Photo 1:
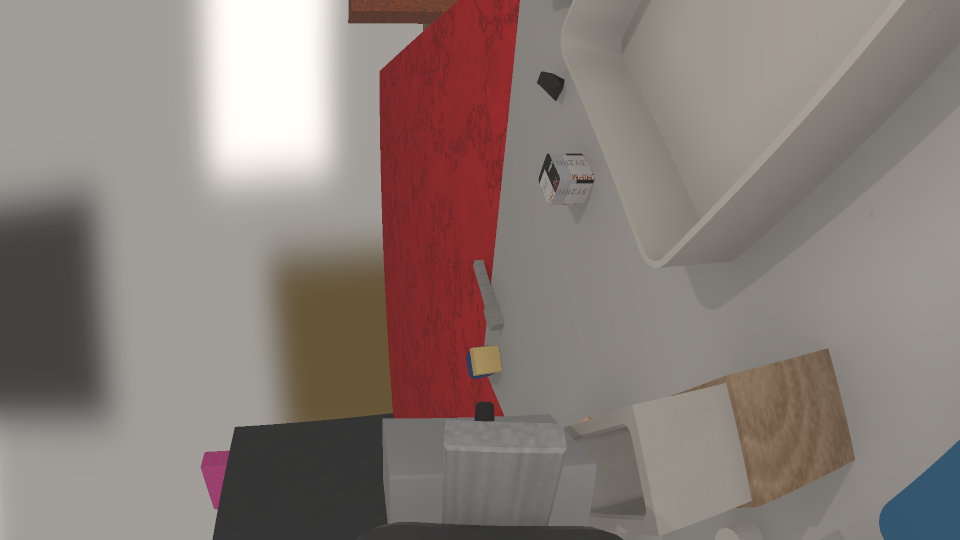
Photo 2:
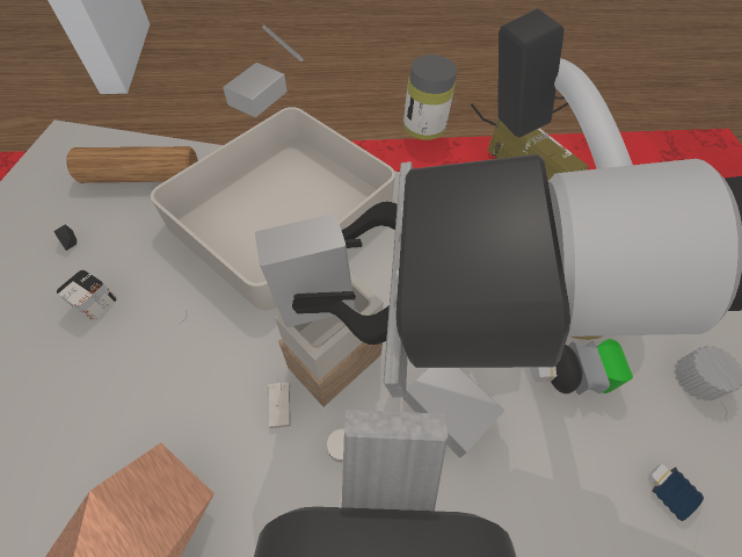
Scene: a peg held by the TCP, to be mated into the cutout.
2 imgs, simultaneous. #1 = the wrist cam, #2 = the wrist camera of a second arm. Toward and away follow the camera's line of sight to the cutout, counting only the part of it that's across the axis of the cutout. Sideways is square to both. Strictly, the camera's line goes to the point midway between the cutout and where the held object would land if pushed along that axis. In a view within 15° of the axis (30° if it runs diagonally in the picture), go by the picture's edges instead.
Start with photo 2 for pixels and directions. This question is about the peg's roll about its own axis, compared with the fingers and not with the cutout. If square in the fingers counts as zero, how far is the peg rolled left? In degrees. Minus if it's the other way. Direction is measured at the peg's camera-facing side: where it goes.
-21

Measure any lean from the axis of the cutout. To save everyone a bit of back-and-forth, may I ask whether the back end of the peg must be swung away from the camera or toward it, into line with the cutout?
Toward

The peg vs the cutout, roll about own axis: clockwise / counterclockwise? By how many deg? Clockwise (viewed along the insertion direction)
29 degrees clockwise

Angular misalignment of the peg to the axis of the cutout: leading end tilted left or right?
right

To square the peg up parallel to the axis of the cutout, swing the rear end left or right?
right

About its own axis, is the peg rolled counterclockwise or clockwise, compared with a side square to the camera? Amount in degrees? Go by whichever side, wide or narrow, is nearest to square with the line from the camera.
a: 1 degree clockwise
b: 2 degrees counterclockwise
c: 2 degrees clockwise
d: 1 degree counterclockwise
c
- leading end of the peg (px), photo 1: (566, 468)
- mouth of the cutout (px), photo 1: (602, 475)
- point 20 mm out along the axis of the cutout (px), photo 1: (537, 490)
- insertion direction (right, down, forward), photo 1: [0.96, -0.07, 0.27]
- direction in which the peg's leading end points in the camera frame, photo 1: [0.98, 0.03, 0.22]
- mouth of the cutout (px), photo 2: (330, 310)
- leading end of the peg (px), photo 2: (317, 303)
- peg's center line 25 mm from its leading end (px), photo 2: (309, 275)
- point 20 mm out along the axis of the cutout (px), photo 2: (328, 291)
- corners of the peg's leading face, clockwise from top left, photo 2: (280, 296), (346, 279), (355, 310), (285, 328)
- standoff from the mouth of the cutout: 0.84 cm
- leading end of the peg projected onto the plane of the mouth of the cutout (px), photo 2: (318, 310)
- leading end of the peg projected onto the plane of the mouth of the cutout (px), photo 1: (592, 462)
